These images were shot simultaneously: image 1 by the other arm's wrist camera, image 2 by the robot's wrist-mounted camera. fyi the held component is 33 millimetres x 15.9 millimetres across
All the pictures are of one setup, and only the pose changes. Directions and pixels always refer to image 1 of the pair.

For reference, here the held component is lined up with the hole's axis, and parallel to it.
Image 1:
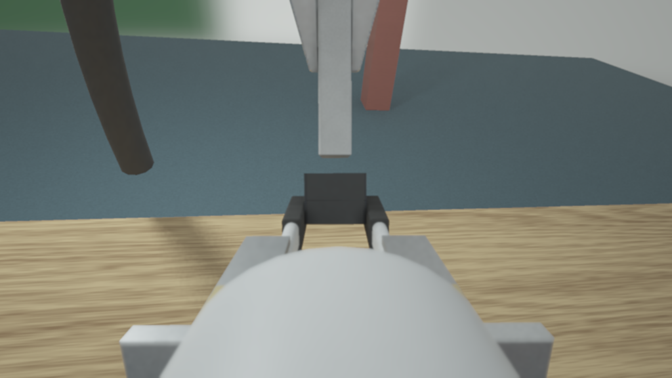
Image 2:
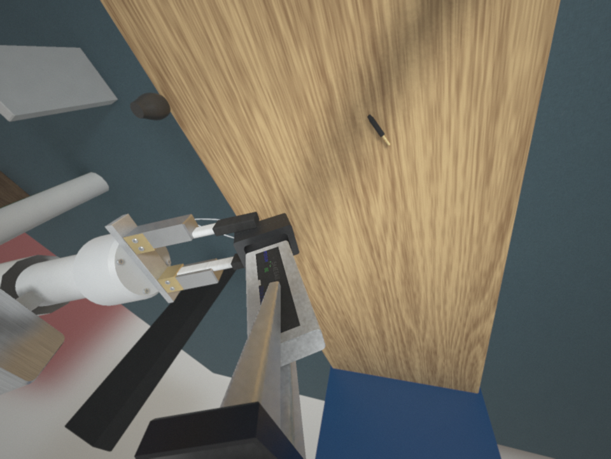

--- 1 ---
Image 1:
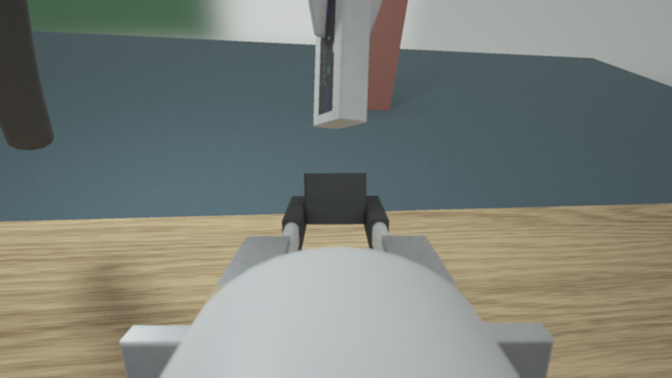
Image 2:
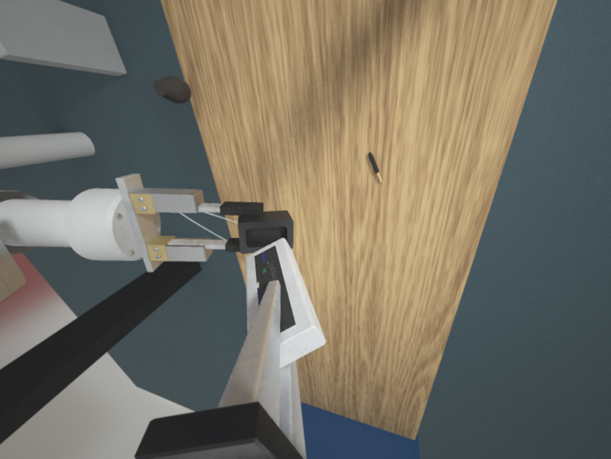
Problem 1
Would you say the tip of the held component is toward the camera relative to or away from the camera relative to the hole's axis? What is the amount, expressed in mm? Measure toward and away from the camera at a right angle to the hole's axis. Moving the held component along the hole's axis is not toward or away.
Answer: Toward, 0.9 mm
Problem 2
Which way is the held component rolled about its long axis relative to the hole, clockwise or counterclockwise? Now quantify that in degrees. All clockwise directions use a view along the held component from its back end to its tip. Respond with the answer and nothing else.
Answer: Counterclockwise, 27 degrees
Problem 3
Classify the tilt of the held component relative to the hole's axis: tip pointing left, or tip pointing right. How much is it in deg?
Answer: Left, 2 degrees
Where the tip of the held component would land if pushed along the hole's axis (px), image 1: (338, 173)
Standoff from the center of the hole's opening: 25.5 mm

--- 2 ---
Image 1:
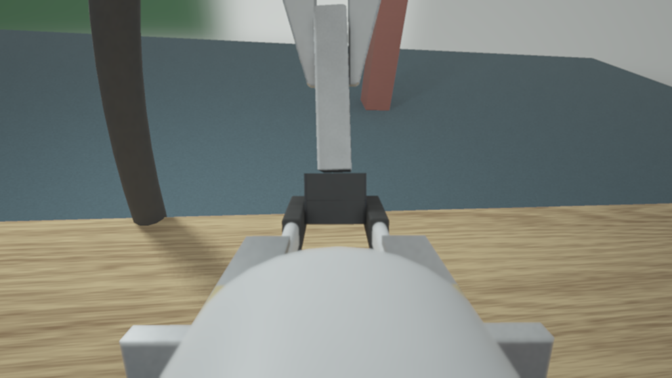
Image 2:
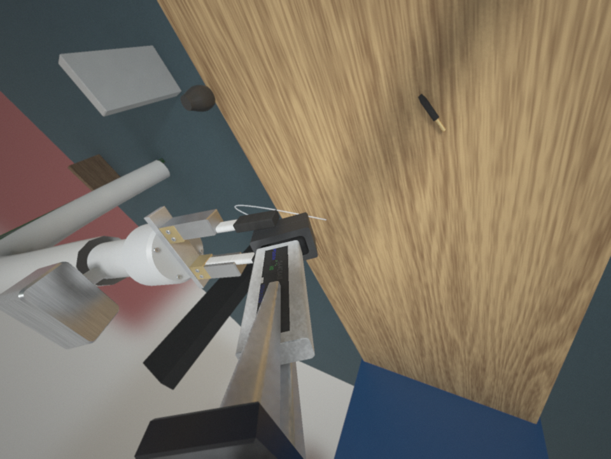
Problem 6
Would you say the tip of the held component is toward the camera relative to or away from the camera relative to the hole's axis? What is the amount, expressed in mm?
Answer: Toward, 4.3 mm
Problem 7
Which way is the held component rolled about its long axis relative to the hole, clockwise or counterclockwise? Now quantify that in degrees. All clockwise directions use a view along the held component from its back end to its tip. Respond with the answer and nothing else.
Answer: Clockwise, 3 degrees
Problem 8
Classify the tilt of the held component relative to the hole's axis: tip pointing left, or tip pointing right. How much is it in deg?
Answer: Right, 1 degree
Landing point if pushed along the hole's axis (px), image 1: (335, 173)
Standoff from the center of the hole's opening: 1.0 mm

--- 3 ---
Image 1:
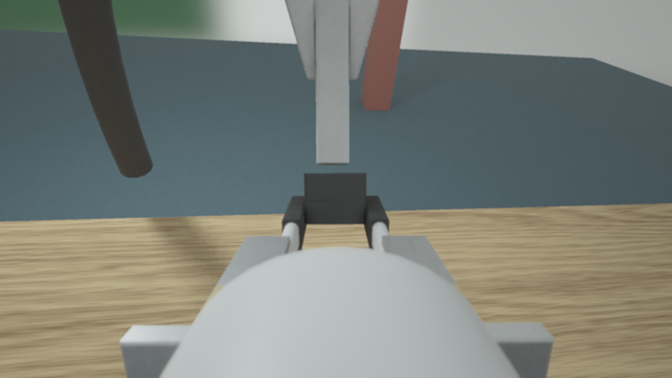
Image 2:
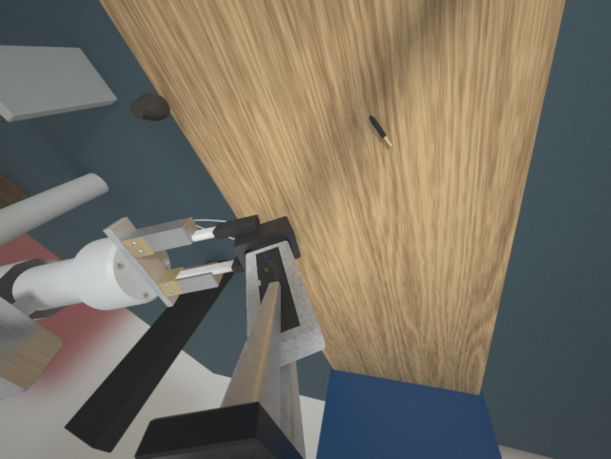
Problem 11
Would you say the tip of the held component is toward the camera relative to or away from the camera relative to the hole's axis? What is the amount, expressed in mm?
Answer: 0.0 mm
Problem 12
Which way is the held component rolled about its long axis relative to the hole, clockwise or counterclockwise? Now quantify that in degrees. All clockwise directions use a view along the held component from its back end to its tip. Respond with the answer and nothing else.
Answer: 0 degrees
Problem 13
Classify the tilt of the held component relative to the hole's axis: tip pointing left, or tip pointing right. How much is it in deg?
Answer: 0 degrees
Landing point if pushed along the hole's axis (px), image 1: (333, 173)
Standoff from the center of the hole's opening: 4.7 mm

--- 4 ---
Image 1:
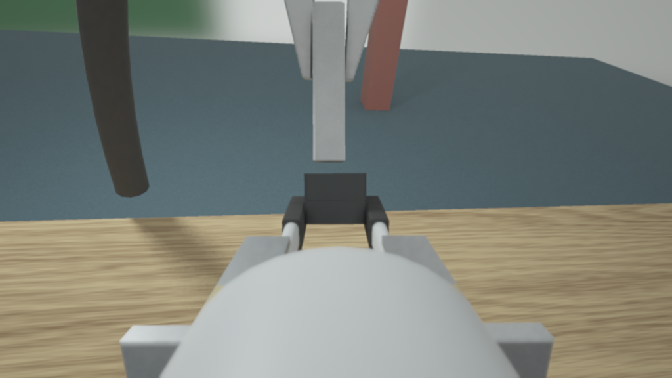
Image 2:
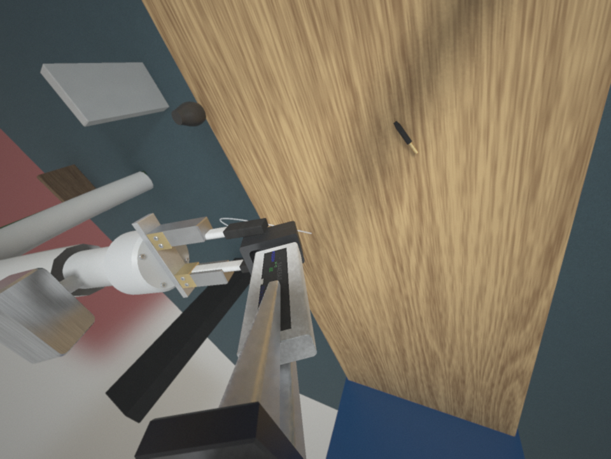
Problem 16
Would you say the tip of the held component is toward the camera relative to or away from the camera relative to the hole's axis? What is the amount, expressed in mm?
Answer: Away, 5.4 mm
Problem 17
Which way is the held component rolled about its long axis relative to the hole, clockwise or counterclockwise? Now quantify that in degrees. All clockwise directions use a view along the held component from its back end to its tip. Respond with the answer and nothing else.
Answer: 0 degrees
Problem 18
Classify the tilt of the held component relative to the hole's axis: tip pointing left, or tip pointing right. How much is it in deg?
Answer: 0 degrees
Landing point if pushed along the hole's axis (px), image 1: (329, 173)
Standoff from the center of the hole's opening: 6.1 mm
